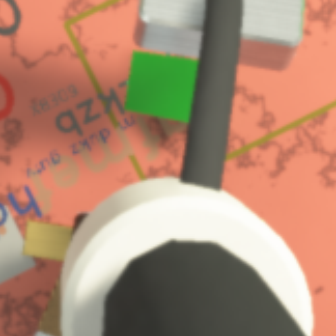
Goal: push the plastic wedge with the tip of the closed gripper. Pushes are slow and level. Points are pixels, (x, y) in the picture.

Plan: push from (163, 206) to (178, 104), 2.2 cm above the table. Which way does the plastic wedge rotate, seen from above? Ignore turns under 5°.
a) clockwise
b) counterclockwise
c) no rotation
c
